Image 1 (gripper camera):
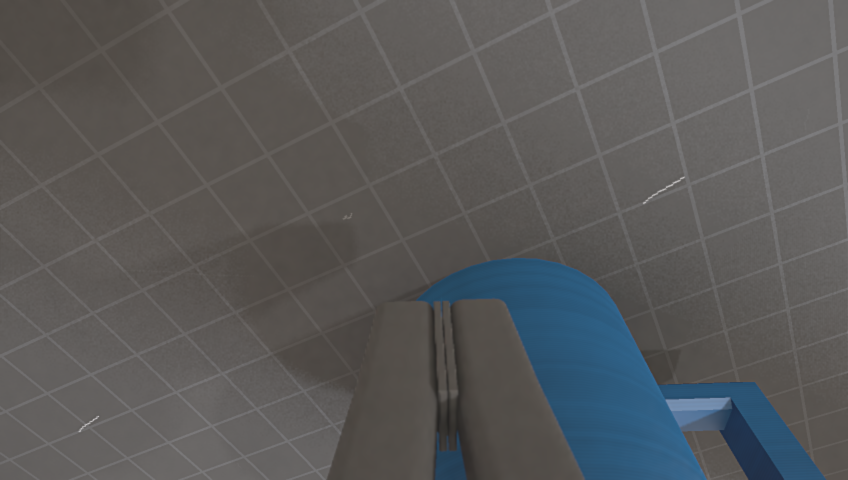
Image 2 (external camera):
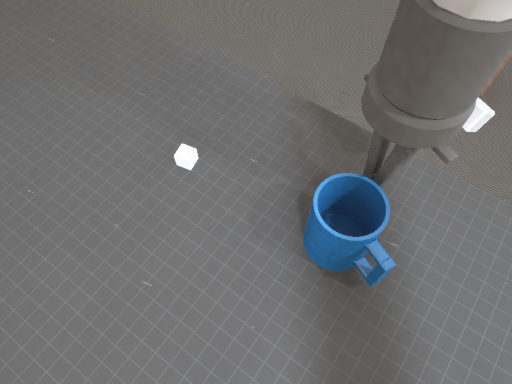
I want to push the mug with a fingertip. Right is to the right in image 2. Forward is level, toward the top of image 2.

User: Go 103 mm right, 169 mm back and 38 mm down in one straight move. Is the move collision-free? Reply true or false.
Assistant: true
